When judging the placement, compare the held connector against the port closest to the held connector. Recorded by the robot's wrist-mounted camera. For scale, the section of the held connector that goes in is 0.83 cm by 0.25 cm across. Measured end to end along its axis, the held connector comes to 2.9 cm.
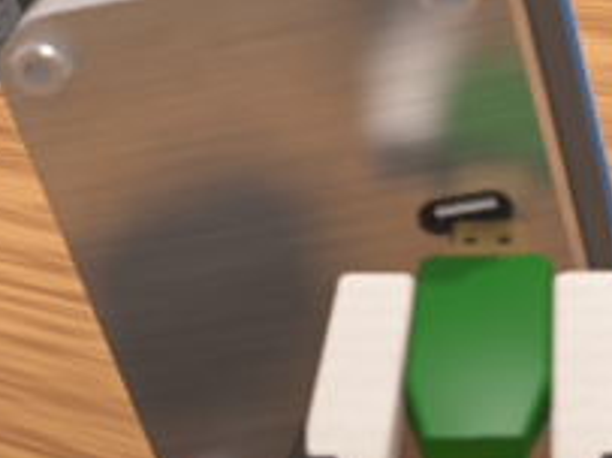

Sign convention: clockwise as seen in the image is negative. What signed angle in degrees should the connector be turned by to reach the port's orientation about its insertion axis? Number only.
11

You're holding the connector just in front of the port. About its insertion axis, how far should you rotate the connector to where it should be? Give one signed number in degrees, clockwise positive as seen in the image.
-11°

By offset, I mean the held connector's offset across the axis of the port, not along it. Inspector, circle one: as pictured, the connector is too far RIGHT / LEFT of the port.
Right

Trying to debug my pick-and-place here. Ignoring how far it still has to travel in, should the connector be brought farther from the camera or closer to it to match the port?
Closer

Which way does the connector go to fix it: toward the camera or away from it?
Toward the camera, 1.0 mm.

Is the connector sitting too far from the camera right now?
Yes
